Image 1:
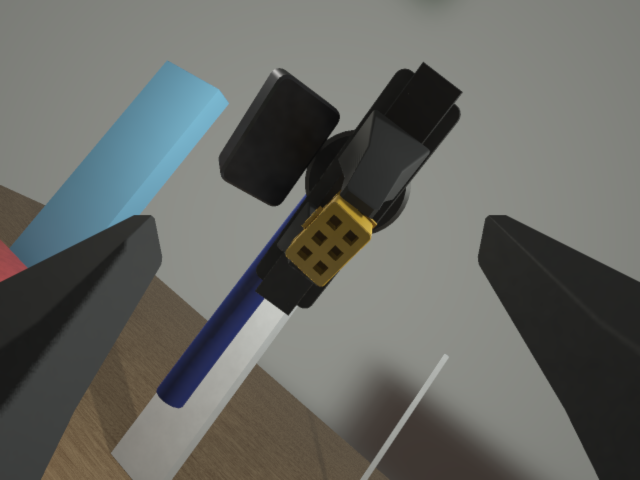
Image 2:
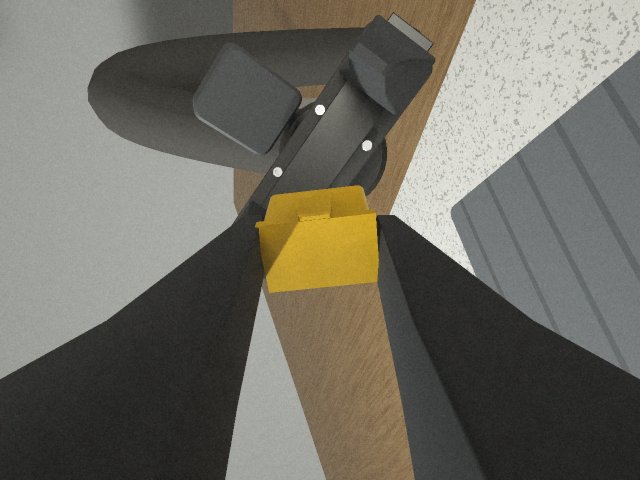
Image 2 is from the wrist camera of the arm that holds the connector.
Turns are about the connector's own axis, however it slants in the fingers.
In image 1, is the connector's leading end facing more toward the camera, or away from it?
toward

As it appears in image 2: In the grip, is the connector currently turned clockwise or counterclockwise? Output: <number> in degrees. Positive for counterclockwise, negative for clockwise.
7
